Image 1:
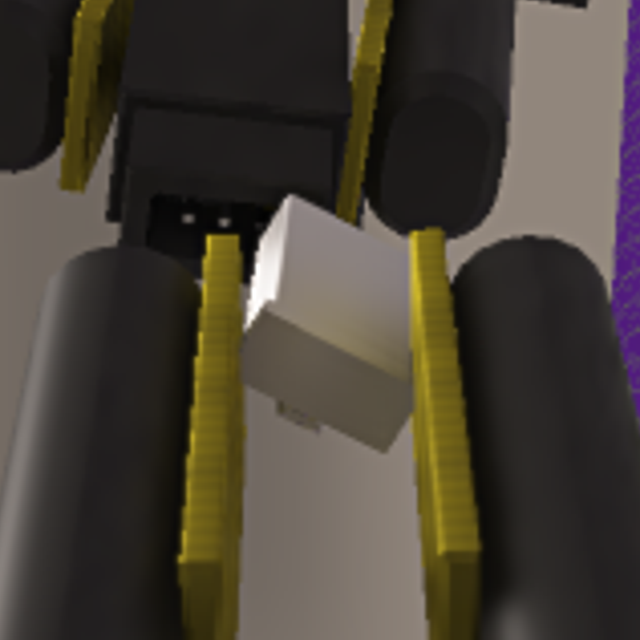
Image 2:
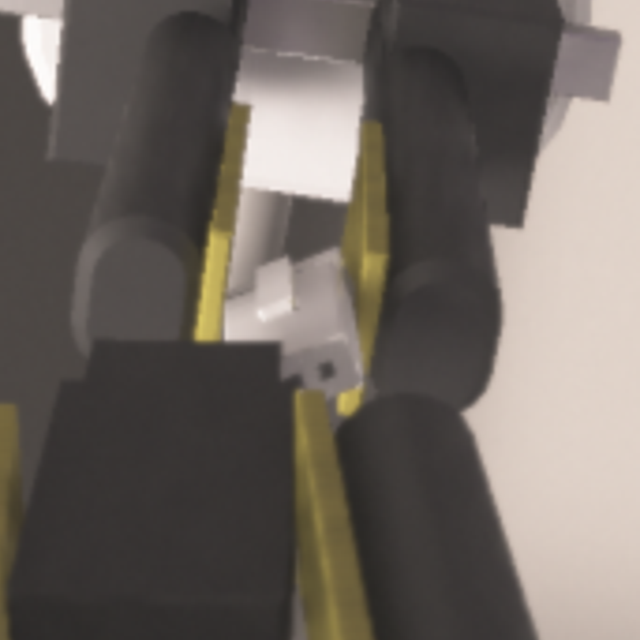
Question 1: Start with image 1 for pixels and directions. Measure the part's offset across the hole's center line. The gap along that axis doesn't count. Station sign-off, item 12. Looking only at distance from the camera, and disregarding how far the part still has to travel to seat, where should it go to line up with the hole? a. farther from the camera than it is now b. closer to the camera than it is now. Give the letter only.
b
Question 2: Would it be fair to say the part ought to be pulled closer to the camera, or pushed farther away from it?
pulled
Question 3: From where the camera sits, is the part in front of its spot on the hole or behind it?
behind
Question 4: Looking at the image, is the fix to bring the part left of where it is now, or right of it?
The fix is to bring it left.
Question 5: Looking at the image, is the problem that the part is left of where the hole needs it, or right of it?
It's right of it.
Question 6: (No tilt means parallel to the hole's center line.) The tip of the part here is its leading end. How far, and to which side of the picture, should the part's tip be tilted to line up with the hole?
2.7° to the left
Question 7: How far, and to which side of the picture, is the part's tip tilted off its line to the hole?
2.7° to the right
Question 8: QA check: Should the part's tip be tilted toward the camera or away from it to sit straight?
The tip should be tilted 6.6° toward the camera.
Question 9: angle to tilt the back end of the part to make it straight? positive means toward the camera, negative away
-6.6°
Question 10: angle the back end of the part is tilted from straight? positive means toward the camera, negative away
+6.6°
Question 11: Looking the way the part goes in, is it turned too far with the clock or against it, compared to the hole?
With it
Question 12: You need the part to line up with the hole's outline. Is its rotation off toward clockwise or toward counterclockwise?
It's off toward clockwise.
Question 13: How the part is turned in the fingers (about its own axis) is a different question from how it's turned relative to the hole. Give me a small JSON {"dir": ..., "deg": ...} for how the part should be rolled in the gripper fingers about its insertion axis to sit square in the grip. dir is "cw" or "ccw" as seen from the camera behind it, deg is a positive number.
{"dir": "ccw", "deg": 30.4}
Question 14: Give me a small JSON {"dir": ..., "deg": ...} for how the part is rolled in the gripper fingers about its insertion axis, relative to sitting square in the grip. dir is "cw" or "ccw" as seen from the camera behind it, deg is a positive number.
{"dir": "cw", "deg": 30.4}
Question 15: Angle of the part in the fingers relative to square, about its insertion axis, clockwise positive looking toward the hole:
+30.4°
